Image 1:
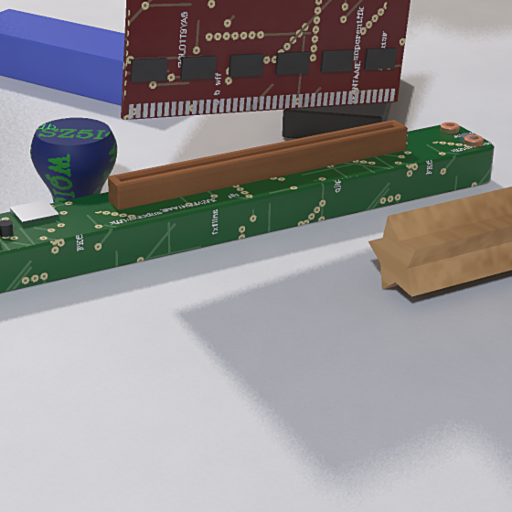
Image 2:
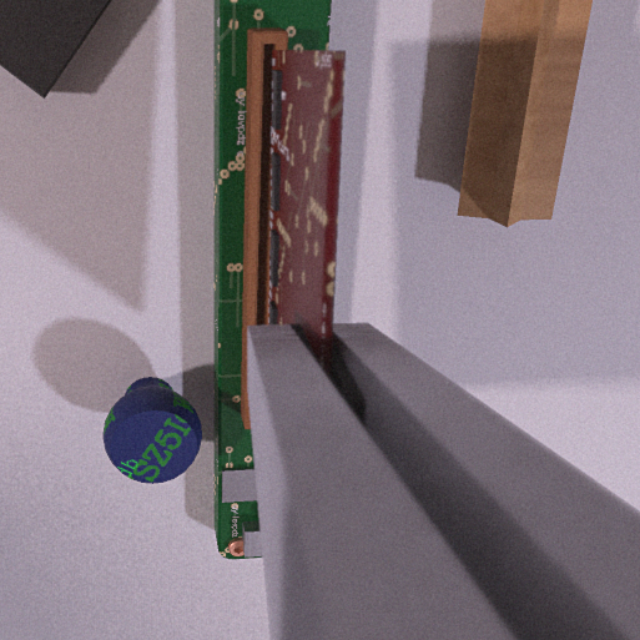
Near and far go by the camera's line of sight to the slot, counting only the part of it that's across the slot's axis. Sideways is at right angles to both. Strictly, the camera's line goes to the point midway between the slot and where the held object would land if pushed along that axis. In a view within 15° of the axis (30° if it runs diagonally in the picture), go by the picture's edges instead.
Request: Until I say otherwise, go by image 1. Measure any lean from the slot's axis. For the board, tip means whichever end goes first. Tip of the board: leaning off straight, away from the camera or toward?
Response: Toward
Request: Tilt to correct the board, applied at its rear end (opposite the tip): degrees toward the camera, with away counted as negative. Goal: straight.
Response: 6°
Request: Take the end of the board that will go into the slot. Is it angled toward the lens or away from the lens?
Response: Toward the lens
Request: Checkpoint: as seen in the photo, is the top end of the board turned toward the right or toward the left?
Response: right
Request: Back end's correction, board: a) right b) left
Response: b
